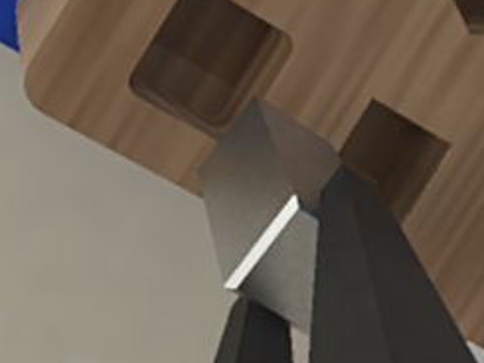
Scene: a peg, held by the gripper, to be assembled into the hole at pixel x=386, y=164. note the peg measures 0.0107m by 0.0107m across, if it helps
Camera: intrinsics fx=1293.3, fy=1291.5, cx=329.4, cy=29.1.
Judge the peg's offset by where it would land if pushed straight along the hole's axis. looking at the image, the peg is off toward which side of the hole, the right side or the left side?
the left side
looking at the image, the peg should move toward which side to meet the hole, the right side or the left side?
the right side
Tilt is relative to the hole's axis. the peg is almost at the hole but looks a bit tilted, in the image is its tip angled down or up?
its tip is angled up.
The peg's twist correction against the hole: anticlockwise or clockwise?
The twist correction is anticlockwise.
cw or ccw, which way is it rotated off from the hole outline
cw
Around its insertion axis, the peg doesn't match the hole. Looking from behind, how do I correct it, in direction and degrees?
Counter-clockwise by 3°
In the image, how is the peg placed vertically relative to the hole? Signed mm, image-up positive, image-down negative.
+4.4 mm
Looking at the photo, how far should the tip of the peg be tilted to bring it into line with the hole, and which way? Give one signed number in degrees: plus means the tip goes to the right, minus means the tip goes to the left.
-3°
